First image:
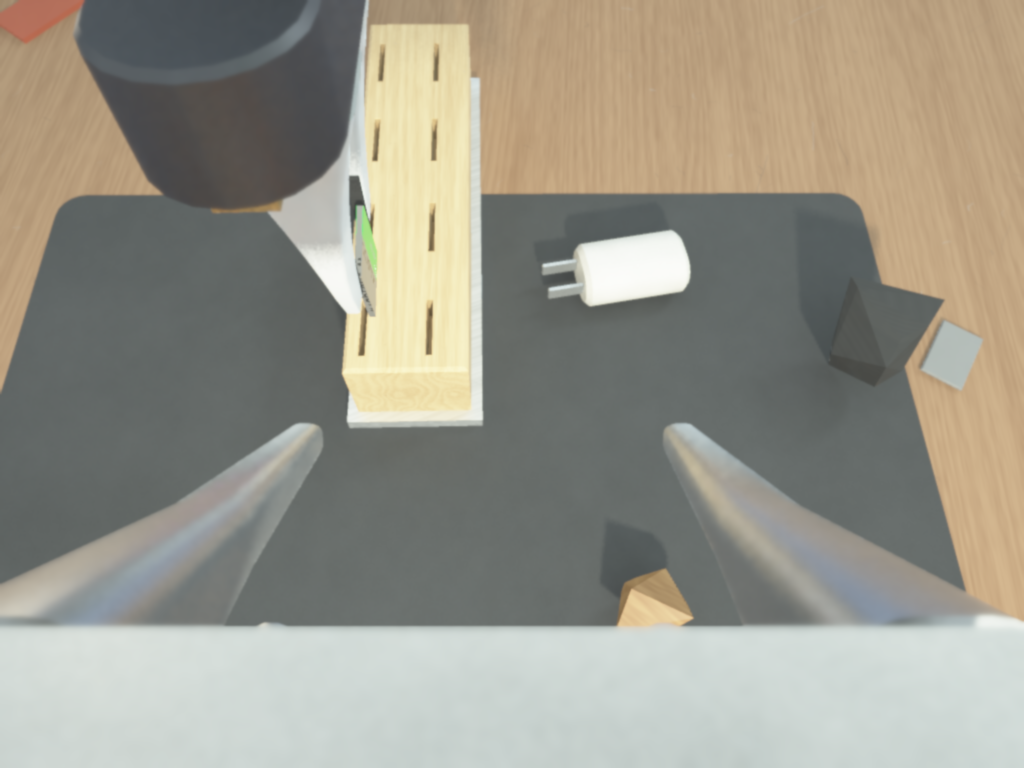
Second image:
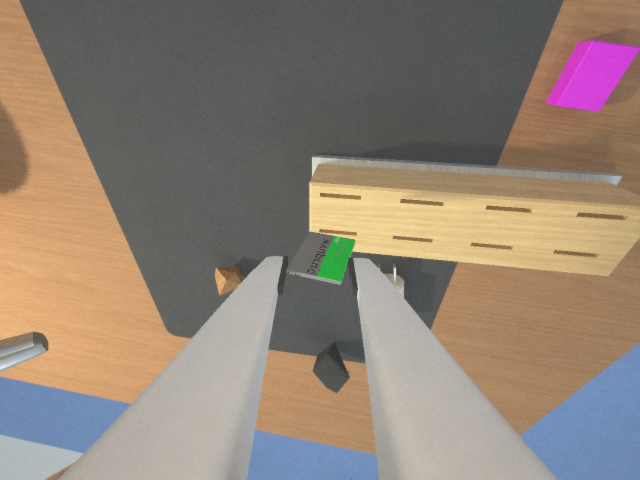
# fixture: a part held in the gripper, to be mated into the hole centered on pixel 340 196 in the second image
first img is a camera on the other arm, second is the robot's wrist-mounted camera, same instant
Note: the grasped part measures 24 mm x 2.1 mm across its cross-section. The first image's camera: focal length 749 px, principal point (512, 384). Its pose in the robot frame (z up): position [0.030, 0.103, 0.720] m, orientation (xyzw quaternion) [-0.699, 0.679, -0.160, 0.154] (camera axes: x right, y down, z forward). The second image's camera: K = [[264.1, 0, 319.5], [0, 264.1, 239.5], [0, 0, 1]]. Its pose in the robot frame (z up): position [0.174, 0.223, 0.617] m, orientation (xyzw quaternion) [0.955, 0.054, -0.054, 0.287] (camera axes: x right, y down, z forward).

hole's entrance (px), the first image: (363, 327)
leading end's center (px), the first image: (373, 284)
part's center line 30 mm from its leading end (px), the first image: (359, 244)
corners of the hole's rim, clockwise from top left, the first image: (361, 300), (368, 300), (364, 355), (357, 355)
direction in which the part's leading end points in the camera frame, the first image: [-0.04, 0.28, 0.96]
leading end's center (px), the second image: (332, 236)
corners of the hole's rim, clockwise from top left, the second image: (320, 192), (361, 196), (361, 199), (320, 196)
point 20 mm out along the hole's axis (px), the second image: (337, 211)
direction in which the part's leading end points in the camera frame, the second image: [0.29, -0.53, 0.79]
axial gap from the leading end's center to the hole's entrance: 31.3 mm
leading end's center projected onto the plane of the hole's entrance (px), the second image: (337, 209)
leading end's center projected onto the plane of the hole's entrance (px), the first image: (386, 330)

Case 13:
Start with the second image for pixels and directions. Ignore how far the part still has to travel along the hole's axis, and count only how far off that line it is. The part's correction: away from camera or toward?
Toward the camera.

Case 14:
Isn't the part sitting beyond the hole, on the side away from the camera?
Yes

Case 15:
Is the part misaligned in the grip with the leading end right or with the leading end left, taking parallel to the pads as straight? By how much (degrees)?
right, 17°

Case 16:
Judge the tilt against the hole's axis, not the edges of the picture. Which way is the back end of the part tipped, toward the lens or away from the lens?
Away from the lens

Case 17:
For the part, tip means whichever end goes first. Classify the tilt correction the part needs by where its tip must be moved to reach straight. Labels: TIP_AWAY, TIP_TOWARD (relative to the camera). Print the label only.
TIP_AWAY

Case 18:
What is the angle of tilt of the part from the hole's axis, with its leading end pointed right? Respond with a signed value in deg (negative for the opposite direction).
+9
